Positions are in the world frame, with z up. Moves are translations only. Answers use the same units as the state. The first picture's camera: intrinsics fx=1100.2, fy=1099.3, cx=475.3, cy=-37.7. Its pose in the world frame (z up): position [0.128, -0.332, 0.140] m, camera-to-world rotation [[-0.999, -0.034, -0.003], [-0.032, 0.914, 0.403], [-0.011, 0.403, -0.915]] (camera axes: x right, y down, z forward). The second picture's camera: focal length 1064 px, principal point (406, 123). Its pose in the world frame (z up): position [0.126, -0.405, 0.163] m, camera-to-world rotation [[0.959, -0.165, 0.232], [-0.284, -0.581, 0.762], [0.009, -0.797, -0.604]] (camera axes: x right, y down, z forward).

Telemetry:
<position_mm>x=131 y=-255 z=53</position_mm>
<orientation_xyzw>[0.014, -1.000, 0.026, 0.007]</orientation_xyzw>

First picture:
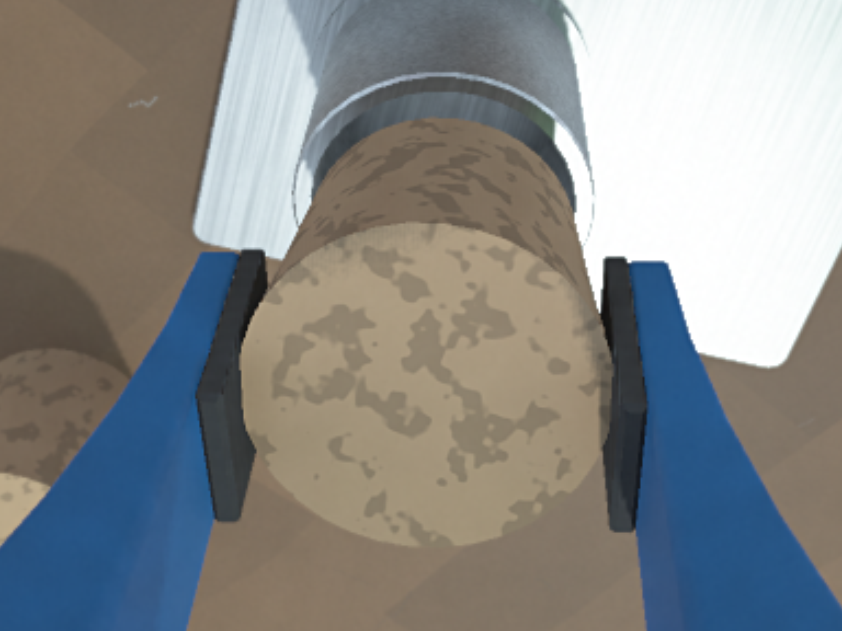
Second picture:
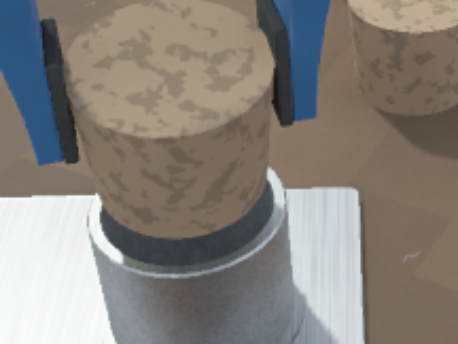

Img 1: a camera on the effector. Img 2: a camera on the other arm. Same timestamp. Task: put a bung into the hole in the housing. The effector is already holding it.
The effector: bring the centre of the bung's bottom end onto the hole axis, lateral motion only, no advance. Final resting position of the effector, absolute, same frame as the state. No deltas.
x=131 y=-253 z=53
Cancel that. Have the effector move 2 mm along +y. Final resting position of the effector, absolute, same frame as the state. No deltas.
x=131 y=-253 z=53
